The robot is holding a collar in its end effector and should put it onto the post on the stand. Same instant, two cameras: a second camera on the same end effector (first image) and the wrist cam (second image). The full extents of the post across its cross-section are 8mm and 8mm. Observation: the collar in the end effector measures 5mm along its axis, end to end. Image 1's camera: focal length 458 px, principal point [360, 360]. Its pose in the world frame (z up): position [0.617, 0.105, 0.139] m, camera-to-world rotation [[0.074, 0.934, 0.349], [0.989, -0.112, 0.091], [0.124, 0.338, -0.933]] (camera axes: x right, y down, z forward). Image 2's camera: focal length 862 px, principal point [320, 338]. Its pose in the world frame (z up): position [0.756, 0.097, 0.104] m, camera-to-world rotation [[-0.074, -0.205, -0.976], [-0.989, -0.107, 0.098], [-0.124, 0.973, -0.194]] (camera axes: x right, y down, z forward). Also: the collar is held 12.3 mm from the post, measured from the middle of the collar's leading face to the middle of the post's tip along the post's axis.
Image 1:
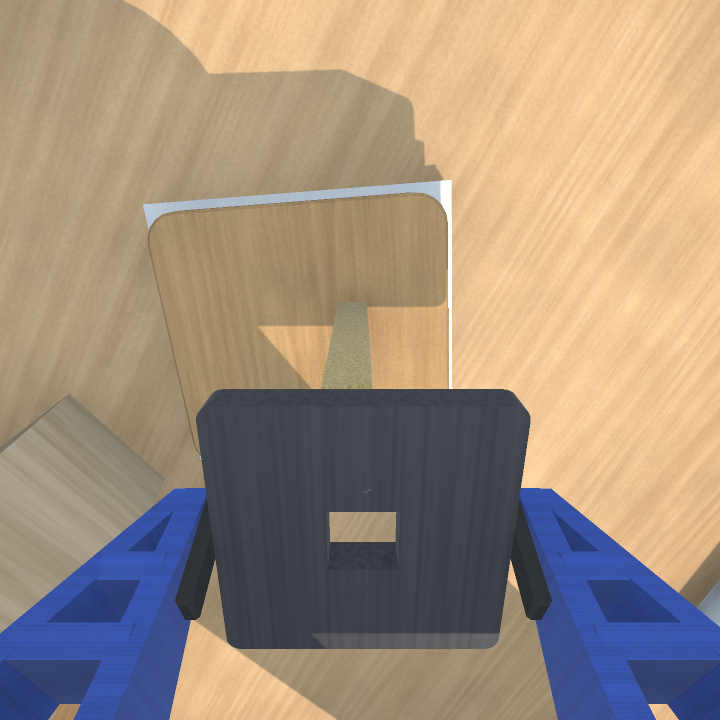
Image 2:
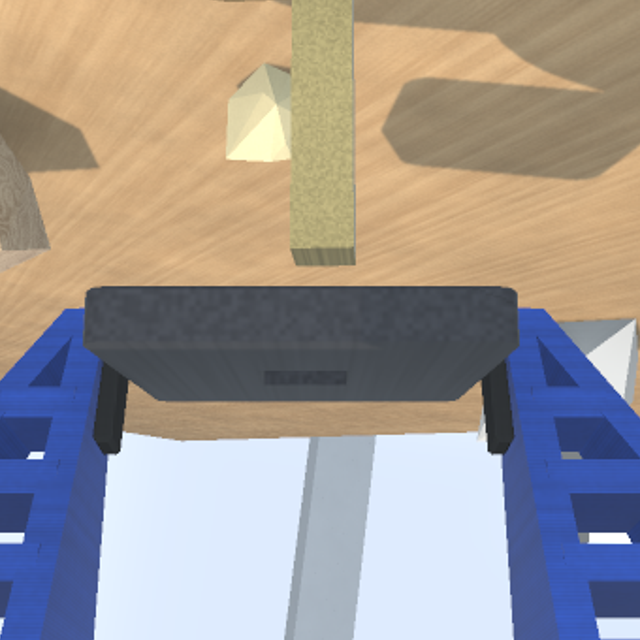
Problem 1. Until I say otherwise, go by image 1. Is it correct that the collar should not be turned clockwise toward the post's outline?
Yes
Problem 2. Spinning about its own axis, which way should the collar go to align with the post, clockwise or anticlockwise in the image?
It should go anticlockwise.
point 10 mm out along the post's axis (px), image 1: [346, 440]
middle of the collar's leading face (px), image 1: [362, 515]
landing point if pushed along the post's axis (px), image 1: [362, 466]
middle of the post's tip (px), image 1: [348, 408]
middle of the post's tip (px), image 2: [324, 257]
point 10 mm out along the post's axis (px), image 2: [324, 332]
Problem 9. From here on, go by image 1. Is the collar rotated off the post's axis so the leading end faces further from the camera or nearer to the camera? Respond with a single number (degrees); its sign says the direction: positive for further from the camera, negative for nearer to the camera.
0
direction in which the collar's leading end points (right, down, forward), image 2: [0.00, -0.98, 0.21]
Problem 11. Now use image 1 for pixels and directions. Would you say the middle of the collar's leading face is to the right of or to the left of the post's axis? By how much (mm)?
2.4 mm right
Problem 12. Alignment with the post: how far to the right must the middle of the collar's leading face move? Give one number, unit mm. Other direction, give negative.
-2.4
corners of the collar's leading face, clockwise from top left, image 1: [207, 388], [518, 388], [488, 618], [236, 618]
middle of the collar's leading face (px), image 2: [304, 332]
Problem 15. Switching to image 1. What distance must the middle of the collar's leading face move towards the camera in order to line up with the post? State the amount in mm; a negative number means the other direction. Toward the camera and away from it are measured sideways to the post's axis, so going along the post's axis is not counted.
+11.0
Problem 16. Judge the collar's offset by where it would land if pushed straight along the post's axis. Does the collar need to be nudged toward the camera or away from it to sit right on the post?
Toward it
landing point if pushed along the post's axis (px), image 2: [305, 229]
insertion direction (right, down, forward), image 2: [0.00, -0.98, 0.21]
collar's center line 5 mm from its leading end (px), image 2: [304, 375]
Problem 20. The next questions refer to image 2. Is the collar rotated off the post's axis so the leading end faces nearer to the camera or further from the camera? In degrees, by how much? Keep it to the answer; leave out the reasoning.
0°
